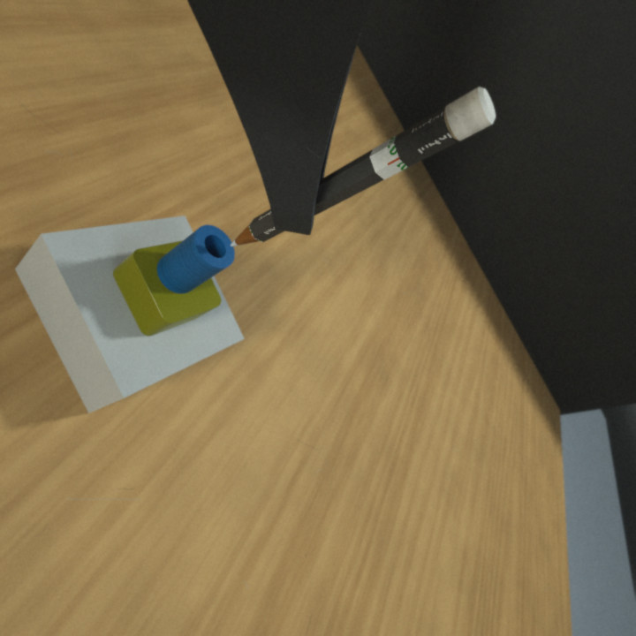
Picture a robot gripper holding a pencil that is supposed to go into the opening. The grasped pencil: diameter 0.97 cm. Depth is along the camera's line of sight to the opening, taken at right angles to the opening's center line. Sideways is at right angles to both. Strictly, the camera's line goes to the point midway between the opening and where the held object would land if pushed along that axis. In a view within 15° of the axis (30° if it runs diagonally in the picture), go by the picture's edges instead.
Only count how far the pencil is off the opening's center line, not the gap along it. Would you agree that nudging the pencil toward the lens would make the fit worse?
No
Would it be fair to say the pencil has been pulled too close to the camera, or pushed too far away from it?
pushed
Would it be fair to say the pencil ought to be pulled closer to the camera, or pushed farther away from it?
pulled
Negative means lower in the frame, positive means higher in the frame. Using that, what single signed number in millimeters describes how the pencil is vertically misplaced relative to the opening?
-3.3 mm
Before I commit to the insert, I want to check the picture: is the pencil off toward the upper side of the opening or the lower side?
It's off toward the lower side in the picture.
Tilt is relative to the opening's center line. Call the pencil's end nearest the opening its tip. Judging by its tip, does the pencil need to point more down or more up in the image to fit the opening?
down
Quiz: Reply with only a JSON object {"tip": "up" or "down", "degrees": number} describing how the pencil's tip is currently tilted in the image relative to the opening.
{"tip": "up", "degrees": 4}
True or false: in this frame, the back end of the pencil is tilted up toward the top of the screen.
False
